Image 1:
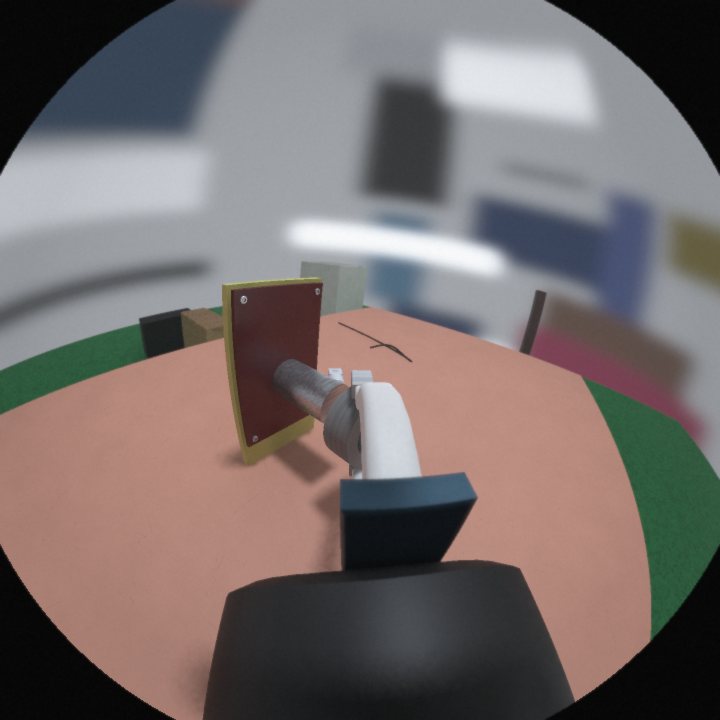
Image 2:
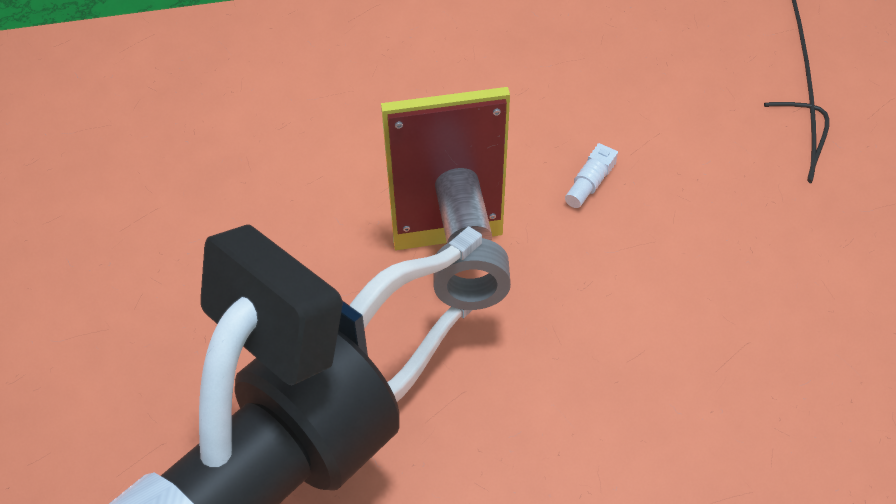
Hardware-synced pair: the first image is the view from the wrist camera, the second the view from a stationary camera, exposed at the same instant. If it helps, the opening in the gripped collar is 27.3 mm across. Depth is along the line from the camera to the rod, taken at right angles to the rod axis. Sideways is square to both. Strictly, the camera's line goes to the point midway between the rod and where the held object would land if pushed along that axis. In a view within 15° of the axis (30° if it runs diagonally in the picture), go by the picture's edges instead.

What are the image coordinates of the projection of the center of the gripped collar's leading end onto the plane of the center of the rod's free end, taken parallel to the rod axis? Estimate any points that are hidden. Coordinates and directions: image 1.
[333, 408]
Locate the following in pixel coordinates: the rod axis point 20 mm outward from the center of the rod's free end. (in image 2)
[476, 269]
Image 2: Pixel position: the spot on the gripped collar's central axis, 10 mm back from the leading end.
[471, 276]
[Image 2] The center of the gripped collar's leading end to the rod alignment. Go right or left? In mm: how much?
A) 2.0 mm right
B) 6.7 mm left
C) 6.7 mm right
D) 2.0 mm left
A
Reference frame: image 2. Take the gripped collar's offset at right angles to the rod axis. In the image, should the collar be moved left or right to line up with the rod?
Right
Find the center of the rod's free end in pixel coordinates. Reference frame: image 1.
[335, 404]
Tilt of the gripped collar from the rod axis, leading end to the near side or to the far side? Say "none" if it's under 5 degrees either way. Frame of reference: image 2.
far side
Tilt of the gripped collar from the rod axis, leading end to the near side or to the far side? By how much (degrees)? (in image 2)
far side, 7 degrees
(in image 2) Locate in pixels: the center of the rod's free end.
[469, 240]
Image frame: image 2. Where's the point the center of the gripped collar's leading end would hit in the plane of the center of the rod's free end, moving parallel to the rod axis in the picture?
[466, 242]
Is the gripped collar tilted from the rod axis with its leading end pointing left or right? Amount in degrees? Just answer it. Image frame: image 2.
right, 7 degrees
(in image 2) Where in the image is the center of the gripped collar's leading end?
[471, 262]
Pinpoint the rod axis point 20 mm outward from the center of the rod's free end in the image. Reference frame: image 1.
[364, 420]
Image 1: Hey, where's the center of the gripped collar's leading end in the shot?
[353, 419]
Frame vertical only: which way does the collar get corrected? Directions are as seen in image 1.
Toward the top
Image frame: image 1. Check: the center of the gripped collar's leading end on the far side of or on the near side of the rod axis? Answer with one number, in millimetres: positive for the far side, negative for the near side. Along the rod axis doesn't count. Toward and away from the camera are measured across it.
-0.5
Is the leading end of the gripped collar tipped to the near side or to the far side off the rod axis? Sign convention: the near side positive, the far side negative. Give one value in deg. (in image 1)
-10
